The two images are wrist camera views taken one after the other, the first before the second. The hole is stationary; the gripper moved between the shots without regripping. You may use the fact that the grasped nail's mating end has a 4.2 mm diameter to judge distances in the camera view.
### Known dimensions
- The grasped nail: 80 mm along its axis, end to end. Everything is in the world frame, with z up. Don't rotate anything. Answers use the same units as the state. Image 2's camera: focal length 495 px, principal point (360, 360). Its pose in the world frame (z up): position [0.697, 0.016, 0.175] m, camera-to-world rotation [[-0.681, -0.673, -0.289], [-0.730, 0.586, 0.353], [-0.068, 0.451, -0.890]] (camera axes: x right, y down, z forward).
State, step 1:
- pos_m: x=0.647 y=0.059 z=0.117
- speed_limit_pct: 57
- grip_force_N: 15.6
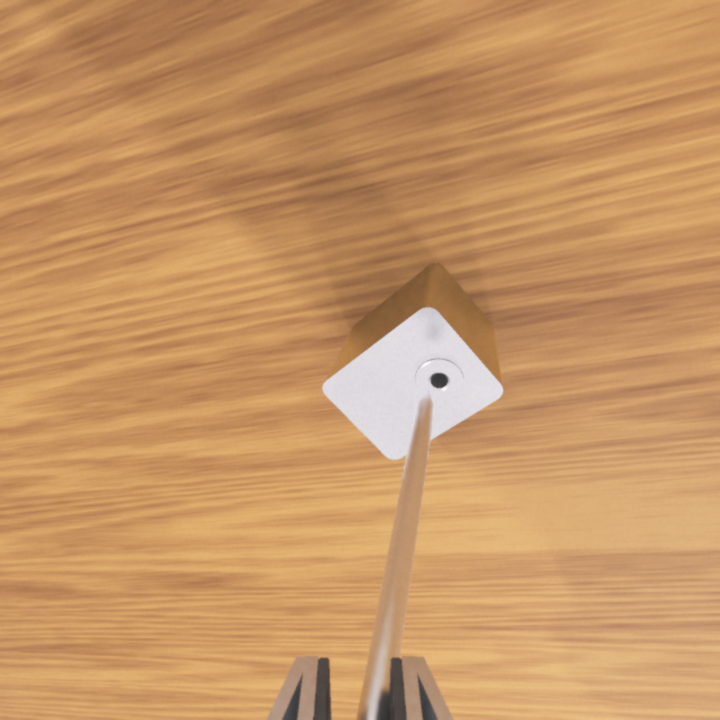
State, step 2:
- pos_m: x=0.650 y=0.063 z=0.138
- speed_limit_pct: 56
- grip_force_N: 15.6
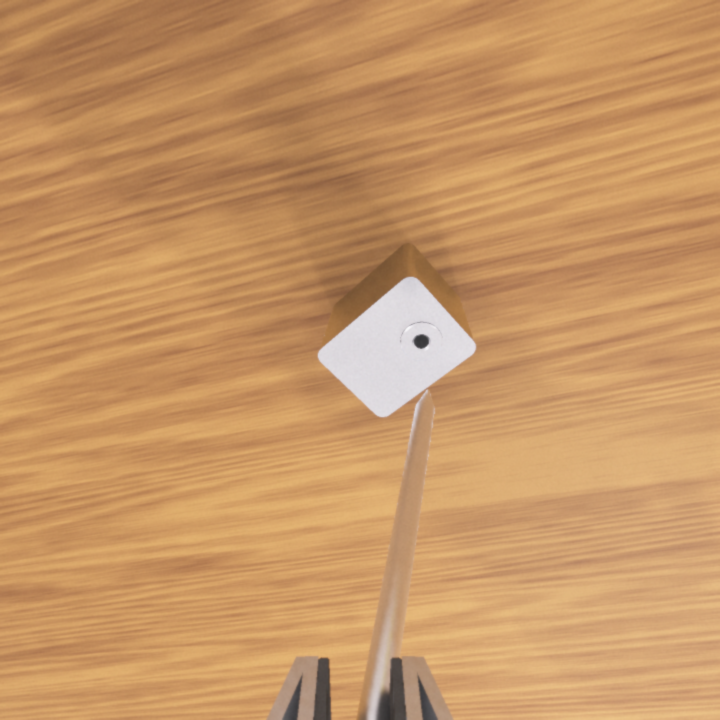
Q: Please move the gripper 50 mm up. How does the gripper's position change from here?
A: x=0.000 y=0.000 z=0.050

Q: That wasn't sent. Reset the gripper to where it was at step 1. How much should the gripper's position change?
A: x=-0.003 y=-0.004 z=-0.021

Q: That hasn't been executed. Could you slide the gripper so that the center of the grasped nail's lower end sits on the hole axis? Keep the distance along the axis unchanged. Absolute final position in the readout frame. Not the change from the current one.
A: x=0.647 y=0.066 z=0.138
